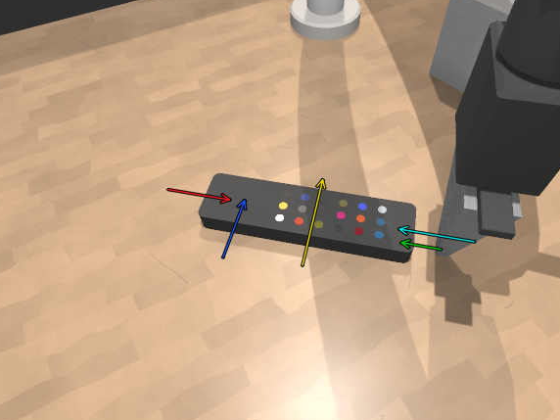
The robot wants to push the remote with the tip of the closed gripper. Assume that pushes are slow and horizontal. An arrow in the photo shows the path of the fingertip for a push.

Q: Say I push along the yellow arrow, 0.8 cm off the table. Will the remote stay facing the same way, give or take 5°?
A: No.
